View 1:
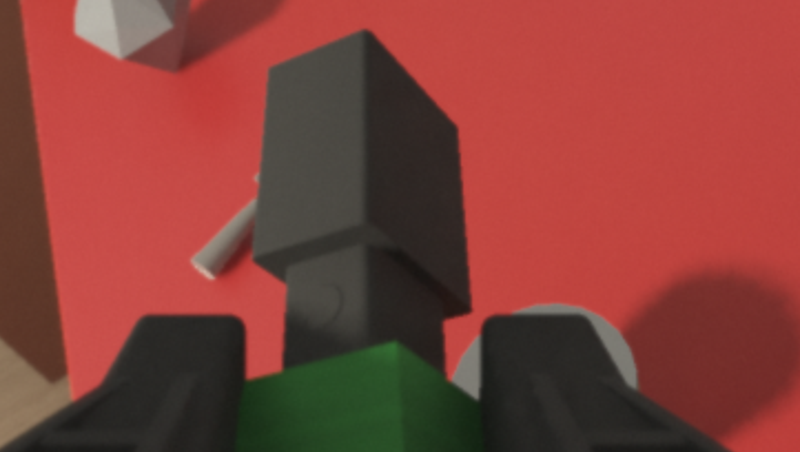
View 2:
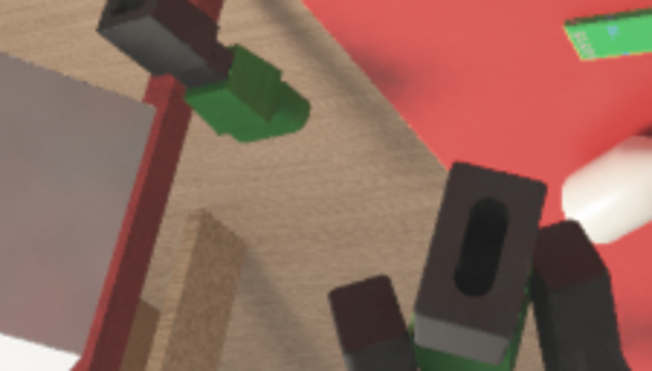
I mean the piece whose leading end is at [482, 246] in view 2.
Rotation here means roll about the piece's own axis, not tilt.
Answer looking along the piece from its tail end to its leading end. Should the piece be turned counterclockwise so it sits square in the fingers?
No
